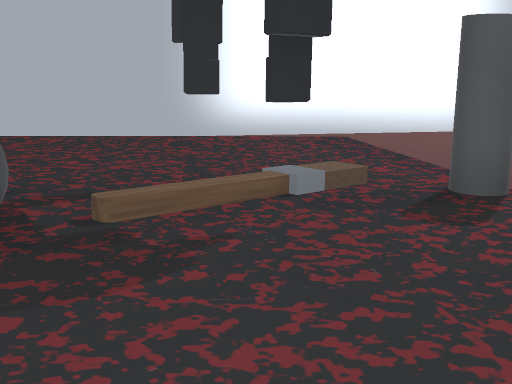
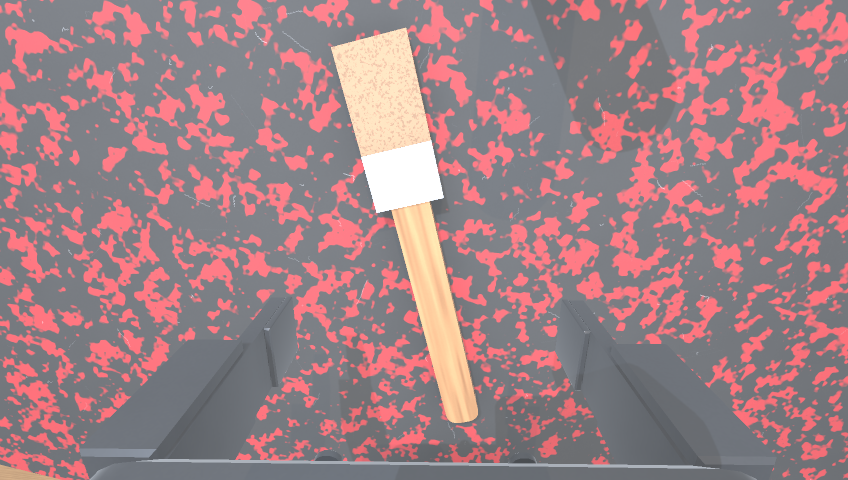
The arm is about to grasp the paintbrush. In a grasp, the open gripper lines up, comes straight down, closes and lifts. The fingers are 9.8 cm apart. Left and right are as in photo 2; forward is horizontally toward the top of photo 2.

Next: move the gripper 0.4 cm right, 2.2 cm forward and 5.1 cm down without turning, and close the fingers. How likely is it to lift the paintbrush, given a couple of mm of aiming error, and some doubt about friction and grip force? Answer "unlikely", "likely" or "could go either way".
could go either way
